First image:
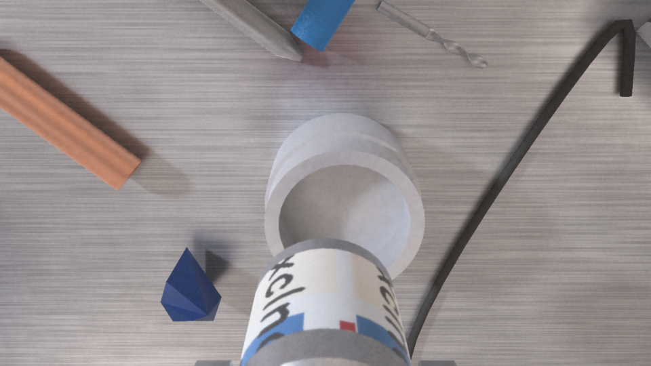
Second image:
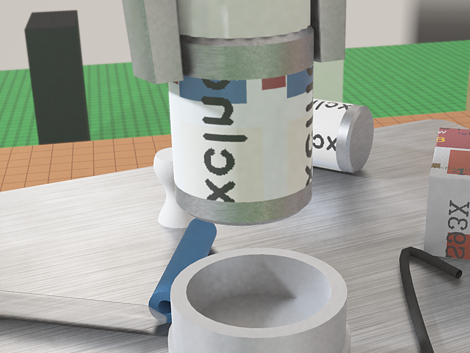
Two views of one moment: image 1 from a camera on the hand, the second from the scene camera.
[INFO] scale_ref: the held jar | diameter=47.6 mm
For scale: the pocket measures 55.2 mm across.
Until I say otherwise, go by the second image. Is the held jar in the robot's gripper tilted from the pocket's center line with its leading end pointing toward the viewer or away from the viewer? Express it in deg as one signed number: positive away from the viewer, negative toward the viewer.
-0.5
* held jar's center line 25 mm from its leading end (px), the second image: [242, 131]
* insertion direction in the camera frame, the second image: [0.02, 0.93, 0.37]
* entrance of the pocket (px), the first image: [344, 226]

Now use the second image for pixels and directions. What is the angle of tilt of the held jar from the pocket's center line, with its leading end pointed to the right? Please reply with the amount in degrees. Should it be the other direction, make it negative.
0.2
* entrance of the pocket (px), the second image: [258, 287]
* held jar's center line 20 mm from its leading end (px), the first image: [325, 333]
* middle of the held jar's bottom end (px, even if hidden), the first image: [325, 296]

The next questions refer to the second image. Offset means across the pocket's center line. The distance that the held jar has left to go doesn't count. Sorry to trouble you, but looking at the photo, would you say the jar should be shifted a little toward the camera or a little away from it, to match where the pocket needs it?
away

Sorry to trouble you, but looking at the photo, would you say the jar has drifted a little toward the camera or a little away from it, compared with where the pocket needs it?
toward
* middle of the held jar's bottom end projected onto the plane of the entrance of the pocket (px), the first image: [325, 240]
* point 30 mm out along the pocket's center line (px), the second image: [257, 216]
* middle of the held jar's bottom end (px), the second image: [243, 199]
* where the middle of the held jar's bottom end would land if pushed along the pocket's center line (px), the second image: [246, 300]
